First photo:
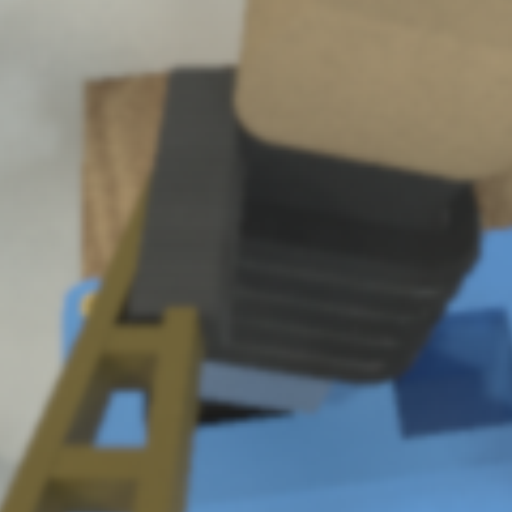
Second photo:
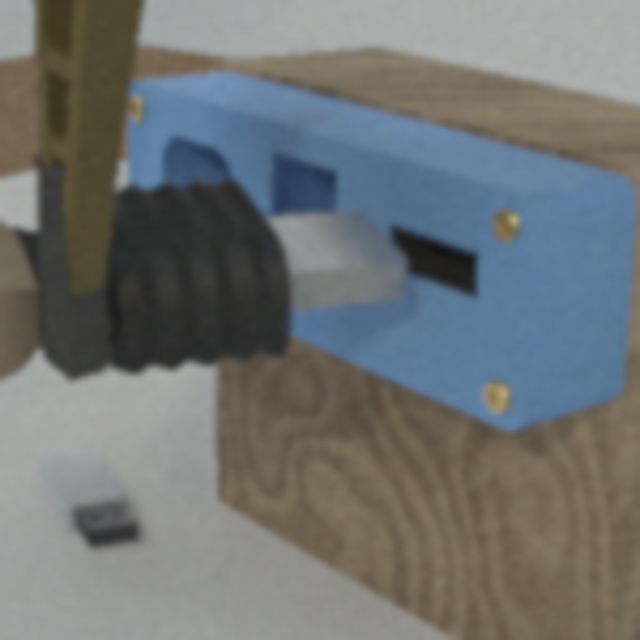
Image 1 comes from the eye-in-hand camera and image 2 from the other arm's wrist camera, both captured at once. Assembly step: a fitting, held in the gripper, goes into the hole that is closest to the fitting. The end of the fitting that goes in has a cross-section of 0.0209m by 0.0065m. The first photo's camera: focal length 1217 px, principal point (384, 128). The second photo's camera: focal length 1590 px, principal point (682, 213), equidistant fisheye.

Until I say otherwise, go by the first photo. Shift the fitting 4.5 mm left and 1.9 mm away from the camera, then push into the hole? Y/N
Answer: No. Swing the fitting's back end 17.4° left, pivoting on its tip. Turn it 8.8° counterclockwise, as seen from its back end. Then make that move, and slide it straight in.
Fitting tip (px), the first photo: (246, 384)
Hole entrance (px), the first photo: (218, 401)
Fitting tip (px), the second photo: (382, 252)
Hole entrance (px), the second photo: (432, 260)
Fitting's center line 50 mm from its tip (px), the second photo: (86, 281)
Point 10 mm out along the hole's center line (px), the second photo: (386, 270)
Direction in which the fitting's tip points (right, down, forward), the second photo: [0.84, -0.08, 0.53]
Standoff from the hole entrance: 6.9 mm
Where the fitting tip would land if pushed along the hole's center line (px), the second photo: (414, 246)
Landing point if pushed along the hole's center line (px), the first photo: (250, 405)
